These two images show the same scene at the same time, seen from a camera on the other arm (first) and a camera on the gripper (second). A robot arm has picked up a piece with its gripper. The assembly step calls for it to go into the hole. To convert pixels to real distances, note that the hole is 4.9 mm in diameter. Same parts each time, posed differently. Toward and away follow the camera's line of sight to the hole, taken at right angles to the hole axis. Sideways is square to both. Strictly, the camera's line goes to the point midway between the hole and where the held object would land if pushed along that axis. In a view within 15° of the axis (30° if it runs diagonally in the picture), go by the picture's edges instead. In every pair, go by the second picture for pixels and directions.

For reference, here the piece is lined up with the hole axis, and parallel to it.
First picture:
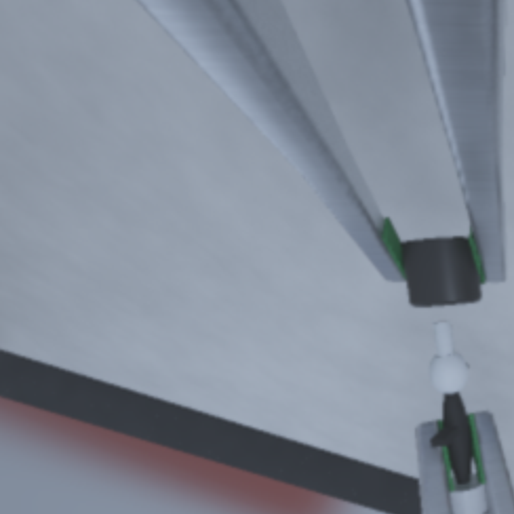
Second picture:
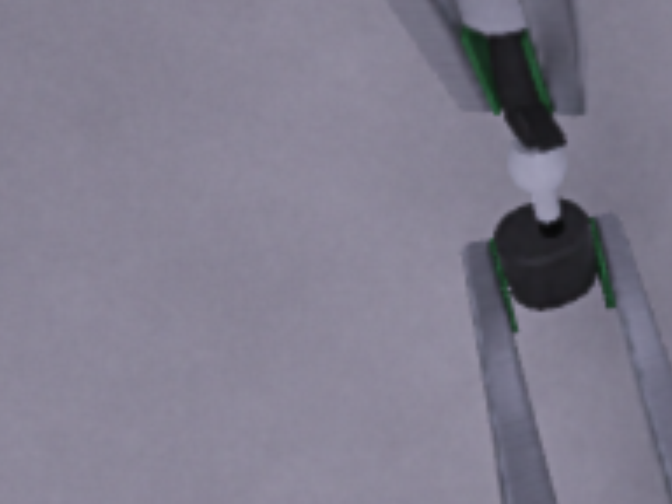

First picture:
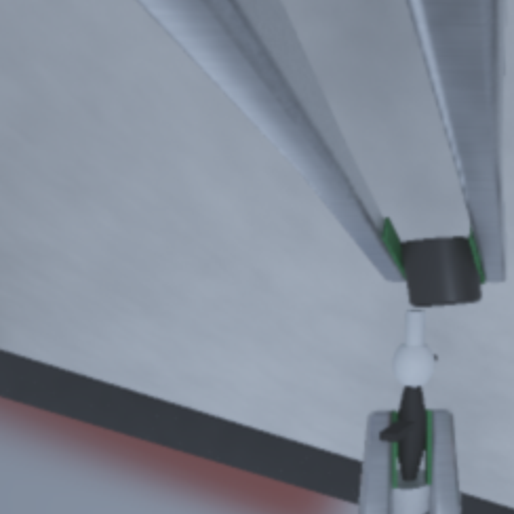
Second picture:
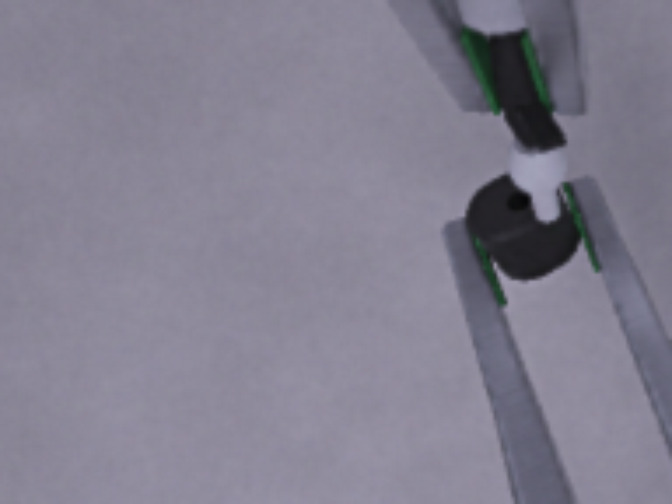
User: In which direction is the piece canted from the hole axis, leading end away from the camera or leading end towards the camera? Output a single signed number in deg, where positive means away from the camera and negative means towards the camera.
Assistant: 0
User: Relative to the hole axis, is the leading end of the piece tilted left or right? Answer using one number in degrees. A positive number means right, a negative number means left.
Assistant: -11
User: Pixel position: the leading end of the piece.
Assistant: (548, 212)
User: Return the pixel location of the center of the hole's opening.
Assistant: (519, 199)
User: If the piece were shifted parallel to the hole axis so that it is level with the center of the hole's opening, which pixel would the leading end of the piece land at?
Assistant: (549, 214)

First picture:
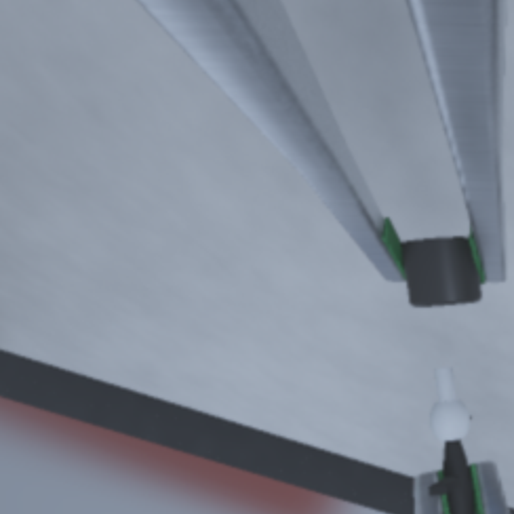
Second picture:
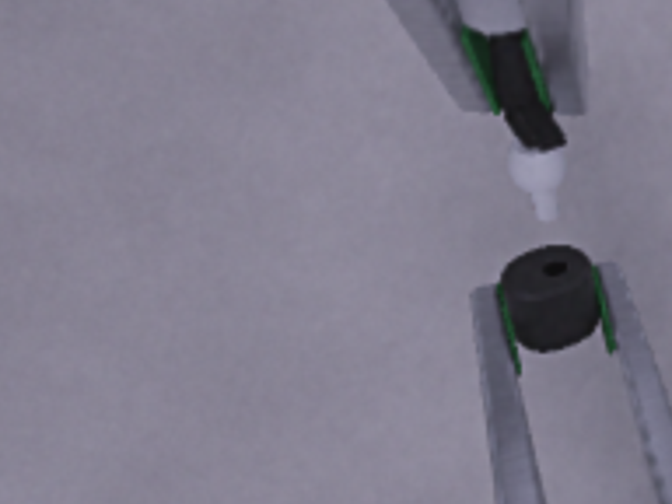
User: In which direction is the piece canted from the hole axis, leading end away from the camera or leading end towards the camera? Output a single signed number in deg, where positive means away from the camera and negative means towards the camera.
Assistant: 12
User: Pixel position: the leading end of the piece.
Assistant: (548, 212)
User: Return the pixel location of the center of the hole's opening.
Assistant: (554, 267)
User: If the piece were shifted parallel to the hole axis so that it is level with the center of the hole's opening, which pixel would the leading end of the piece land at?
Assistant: (560, 276)

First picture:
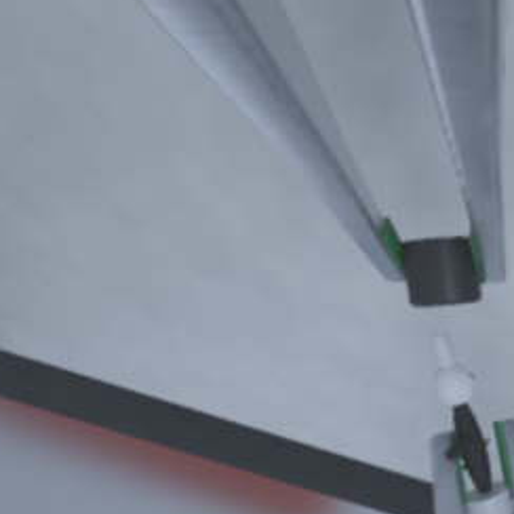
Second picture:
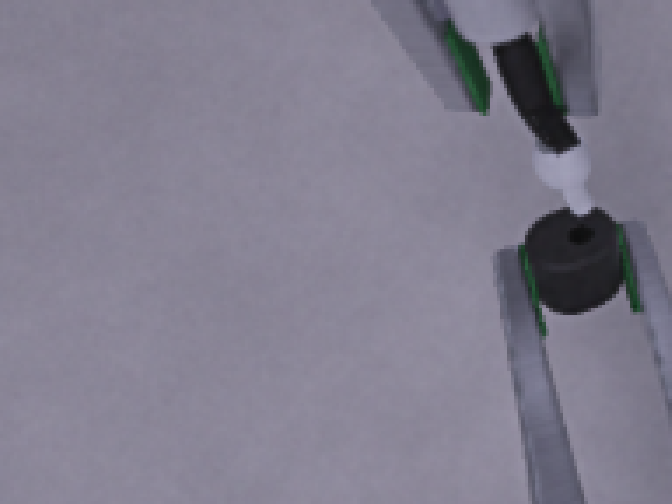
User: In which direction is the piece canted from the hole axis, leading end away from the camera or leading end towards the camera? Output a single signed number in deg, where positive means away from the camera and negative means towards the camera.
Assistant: 2
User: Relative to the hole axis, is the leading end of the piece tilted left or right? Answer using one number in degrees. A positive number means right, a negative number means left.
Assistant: 9
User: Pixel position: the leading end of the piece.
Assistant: (582, 205)
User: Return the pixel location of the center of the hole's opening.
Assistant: (580, 233)
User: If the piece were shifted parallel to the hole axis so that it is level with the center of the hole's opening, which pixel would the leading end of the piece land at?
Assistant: (586, 231)
